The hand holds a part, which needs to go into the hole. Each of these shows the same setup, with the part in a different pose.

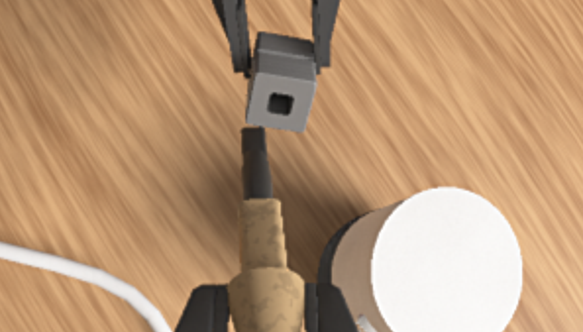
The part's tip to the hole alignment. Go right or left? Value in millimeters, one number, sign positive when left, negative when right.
-6

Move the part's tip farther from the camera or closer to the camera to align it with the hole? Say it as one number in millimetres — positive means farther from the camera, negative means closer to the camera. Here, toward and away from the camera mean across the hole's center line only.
-3

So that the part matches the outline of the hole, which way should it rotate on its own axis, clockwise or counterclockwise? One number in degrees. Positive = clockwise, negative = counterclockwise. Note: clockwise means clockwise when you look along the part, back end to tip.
12

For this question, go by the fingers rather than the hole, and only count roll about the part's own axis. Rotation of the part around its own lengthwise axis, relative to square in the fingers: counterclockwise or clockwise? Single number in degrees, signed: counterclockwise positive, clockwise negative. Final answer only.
0

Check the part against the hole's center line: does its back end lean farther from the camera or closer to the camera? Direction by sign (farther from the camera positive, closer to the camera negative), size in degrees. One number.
0
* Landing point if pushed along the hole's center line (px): [254, 113]

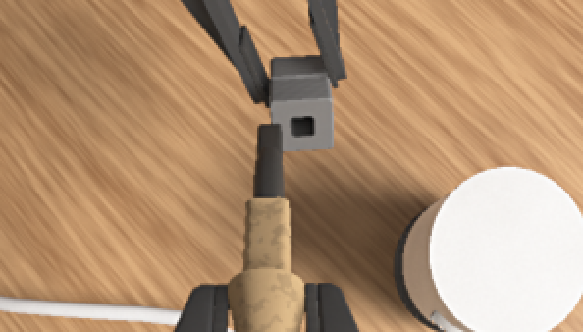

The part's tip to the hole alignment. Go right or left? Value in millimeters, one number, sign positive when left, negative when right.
-8

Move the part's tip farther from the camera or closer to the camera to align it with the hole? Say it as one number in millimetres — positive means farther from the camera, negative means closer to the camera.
4

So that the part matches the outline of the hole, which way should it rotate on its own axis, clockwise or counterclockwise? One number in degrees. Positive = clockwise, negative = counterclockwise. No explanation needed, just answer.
-2

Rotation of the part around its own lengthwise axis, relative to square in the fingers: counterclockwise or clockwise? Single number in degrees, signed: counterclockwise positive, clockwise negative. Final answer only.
2

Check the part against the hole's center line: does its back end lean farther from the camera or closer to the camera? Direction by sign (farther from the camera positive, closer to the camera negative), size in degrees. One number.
2
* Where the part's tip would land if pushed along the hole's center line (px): [270, 115]

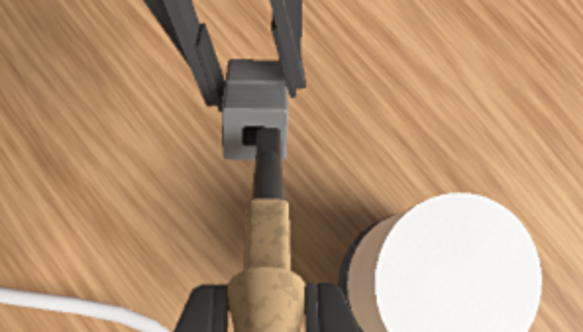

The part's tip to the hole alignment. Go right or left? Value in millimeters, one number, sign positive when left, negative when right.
3

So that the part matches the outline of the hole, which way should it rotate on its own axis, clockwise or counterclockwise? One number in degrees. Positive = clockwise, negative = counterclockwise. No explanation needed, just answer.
2

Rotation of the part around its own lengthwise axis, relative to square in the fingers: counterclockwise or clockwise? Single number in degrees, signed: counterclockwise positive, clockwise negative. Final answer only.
0

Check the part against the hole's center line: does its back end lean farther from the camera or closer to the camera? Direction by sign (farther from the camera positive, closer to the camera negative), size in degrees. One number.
-2
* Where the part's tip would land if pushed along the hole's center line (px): [269, 136]

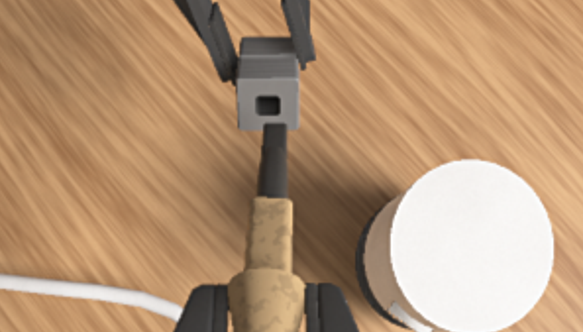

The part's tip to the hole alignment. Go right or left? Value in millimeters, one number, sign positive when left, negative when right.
2

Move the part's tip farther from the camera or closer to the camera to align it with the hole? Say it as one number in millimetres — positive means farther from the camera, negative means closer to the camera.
-1

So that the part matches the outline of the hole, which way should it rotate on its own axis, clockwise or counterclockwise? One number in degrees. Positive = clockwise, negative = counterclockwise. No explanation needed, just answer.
0

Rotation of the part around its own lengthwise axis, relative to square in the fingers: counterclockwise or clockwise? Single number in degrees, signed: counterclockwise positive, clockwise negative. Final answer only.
0

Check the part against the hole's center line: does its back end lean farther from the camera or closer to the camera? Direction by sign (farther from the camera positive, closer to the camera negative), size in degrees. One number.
2
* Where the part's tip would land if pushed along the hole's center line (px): [275, 108]

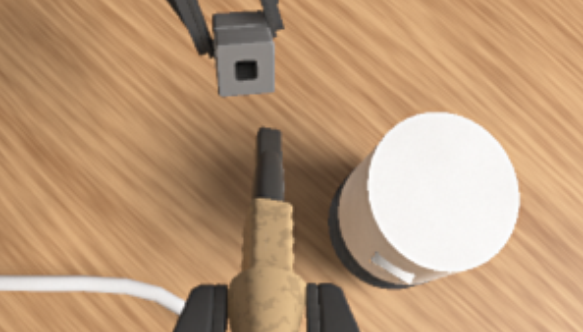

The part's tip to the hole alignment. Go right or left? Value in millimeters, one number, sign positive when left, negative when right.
2

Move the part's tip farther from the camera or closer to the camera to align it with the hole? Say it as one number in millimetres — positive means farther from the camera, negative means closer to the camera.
-5

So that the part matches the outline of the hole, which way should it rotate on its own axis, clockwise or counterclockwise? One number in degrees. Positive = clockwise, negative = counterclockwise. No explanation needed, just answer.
-13

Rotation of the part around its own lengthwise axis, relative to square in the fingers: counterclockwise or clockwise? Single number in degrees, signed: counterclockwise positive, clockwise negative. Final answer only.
-13

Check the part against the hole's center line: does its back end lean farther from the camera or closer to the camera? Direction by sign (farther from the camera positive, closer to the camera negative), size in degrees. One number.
1
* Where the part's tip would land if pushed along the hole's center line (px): [256, 86]
